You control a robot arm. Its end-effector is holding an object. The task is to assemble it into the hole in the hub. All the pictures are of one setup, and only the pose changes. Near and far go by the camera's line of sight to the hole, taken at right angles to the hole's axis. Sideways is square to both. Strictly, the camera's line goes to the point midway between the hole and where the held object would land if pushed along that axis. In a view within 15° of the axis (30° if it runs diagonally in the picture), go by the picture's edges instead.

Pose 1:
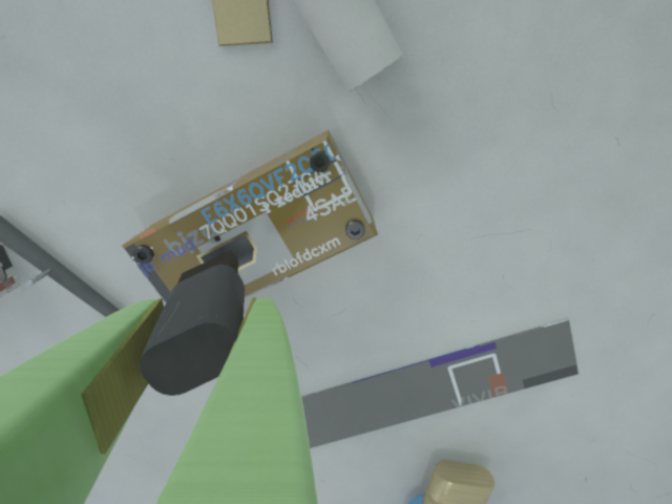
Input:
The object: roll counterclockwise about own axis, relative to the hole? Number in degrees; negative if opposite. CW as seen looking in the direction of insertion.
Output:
-4
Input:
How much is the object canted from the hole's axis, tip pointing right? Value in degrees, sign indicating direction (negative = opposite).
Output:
-11
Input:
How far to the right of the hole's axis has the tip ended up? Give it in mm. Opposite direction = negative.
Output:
-3.2
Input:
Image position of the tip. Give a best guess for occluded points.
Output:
[213, 272]
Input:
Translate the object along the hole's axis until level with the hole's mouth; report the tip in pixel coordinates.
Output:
[220, 261]

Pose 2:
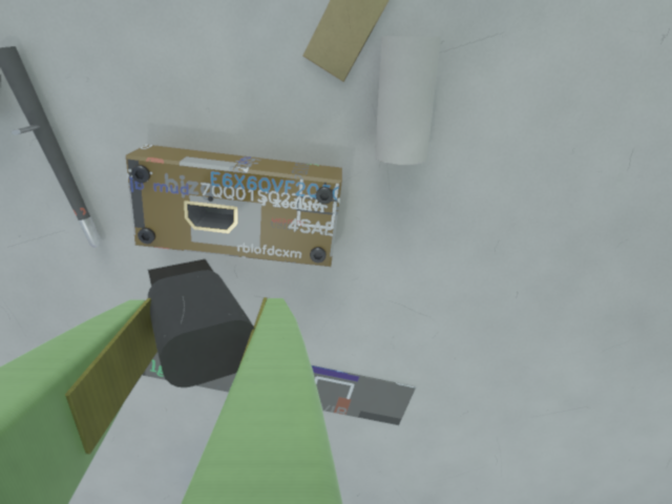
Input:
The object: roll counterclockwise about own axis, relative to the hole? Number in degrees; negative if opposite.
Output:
+8
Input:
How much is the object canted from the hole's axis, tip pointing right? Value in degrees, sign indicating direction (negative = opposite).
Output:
-28
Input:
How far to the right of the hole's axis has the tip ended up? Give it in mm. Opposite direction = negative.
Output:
-1.0
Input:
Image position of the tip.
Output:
[179, 276]
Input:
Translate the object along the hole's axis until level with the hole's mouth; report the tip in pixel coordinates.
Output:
[210, 232]

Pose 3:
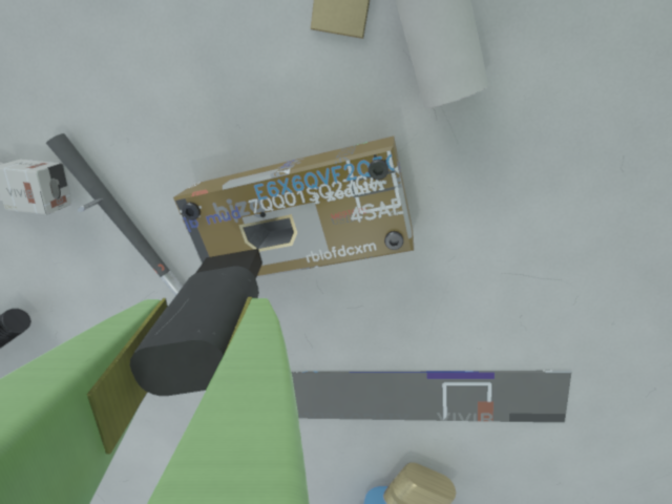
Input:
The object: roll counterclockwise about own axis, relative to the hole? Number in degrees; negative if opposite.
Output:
-4
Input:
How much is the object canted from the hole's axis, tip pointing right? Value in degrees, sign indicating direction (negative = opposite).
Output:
-7
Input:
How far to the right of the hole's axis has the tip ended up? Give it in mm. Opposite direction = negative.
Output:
-5.7
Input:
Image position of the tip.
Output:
[236, 264]
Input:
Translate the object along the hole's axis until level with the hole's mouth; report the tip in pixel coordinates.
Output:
[253, 242]

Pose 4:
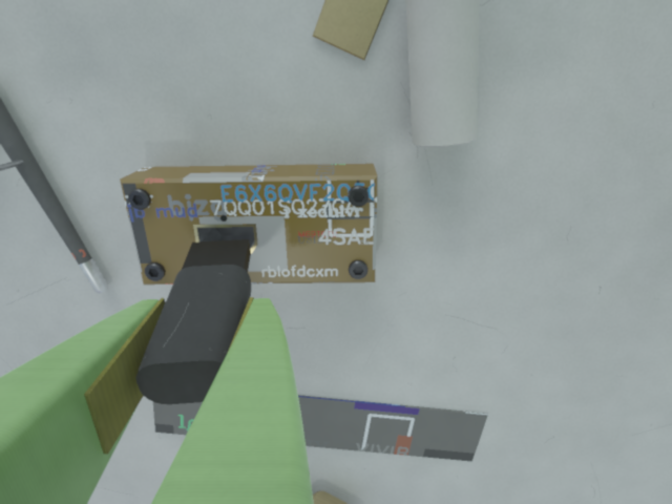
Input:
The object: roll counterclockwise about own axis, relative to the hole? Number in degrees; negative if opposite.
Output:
0
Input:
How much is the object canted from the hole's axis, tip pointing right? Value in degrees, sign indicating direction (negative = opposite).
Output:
-5
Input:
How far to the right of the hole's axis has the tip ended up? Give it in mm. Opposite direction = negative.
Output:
-0.2
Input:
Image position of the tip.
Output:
[223, 251]
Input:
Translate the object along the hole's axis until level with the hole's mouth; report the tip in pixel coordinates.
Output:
[226, 246]

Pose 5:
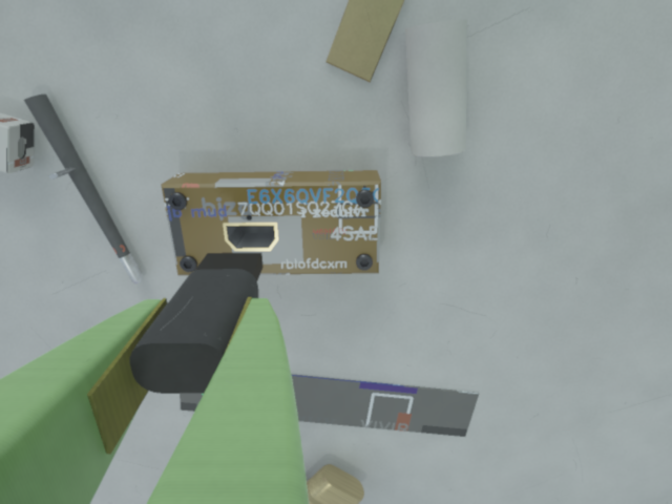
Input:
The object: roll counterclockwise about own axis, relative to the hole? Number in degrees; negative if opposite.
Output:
0
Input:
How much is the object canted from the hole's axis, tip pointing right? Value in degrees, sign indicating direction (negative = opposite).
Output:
0
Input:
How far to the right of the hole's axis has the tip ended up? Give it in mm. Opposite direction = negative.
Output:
0.0
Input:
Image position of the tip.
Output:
[236, 264]
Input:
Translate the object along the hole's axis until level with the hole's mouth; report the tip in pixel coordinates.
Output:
[251, 236]

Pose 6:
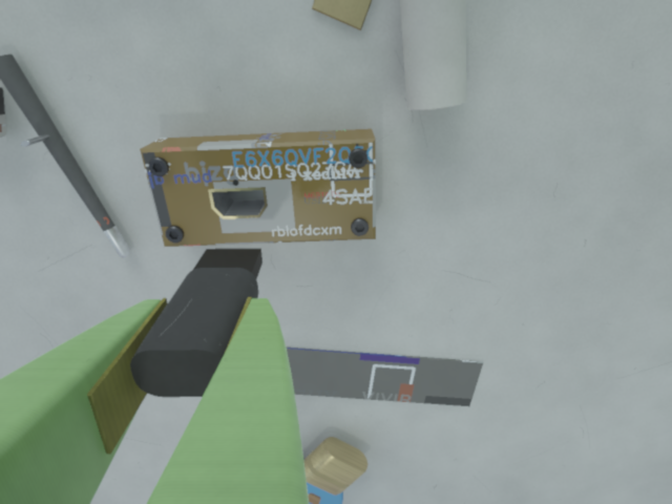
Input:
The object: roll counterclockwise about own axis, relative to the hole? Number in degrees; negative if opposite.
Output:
-2
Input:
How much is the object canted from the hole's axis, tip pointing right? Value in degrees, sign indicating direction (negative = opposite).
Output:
0
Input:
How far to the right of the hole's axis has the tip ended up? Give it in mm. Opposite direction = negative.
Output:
+7.4
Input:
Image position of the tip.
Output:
[235, 260]
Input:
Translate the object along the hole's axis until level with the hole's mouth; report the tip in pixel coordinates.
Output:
[248, 232]
